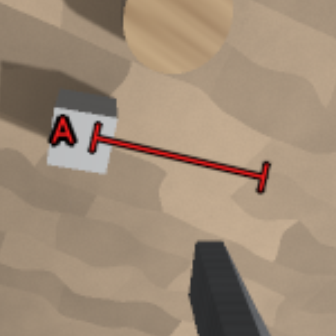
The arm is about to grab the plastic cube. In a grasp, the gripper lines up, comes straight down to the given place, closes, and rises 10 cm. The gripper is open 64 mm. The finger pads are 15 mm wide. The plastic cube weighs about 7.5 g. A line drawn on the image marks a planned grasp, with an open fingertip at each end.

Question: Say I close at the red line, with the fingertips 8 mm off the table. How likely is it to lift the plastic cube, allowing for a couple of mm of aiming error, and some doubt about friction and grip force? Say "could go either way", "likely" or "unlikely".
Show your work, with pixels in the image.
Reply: Open fingertips: [95, 137] and [263, 177]
Way in: a finger hits the plastic cube at [99, 129].
Answer: unlikely
